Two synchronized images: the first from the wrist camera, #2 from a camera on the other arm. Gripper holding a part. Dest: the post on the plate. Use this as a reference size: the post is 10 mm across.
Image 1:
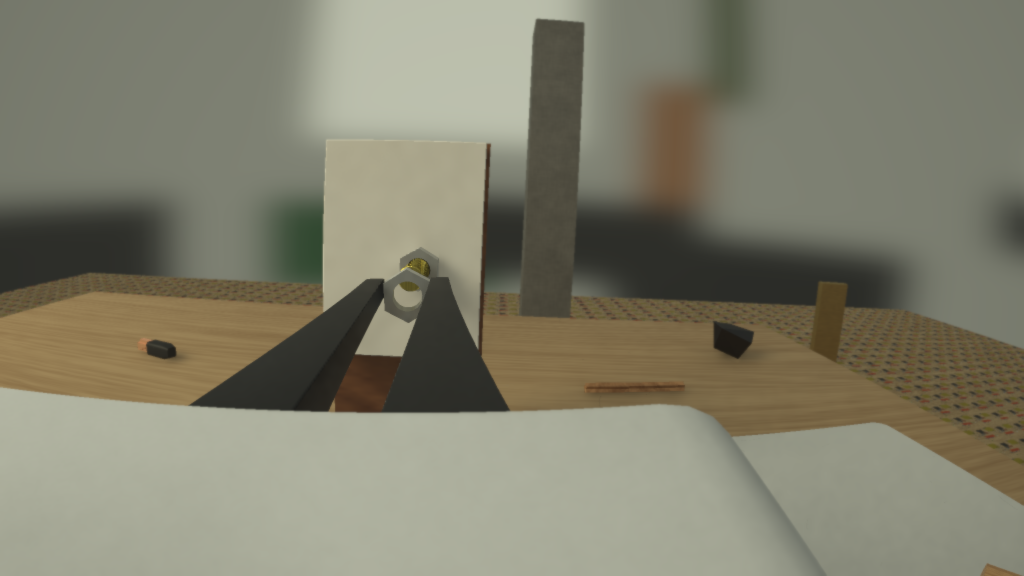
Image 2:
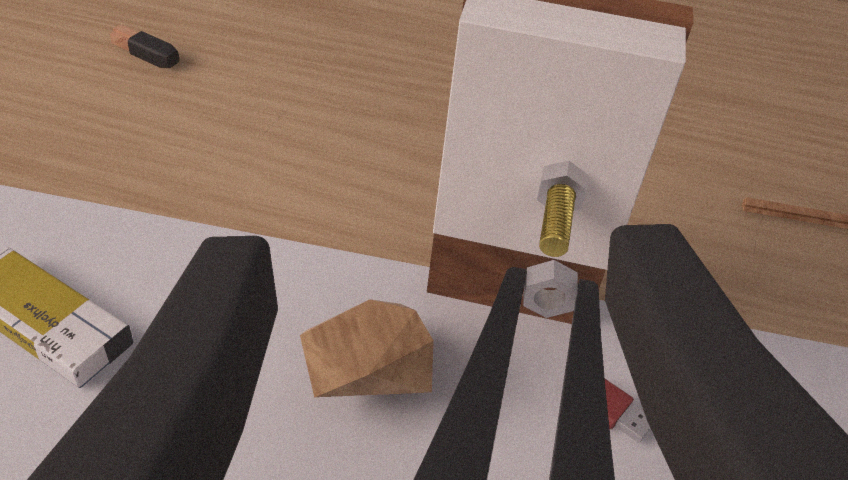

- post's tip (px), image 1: (410, 279)
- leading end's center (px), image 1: (408, 292)
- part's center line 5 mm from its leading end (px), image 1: (407, 295)
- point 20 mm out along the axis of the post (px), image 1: (402, 287)
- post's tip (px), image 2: (553, 247)
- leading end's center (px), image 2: (550, 279)
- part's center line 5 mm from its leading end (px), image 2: (550, 290)
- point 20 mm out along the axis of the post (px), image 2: (546, 291)
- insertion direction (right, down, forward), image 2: [0.21, -0.69, 0.69]
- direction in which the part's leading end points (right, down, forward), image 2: [0.11, -0.69, 0.72]
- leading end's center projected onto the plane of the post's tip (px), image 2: (553, 254)
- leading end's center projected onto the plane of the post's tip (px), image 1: (412, 287)
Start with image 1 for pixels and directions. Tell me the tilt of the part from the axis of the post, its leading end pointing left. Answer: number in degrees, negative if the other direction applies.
6
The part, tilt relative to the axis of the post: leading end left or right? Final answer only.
left
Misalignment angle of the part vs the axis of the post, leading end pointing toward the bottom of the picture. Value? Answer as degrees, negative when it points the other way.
1
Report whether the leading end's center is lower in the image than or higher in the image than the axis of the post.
lower
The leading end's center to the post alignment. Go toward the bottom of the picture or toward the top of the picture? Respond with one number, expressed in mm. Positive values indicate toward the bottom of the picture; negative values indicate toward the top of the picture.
-3
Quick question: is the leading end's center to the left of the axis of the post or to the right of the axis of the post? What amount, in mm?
right, 1 mm
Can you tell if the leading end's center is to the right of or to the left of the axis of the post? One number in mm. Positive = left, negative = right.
-1
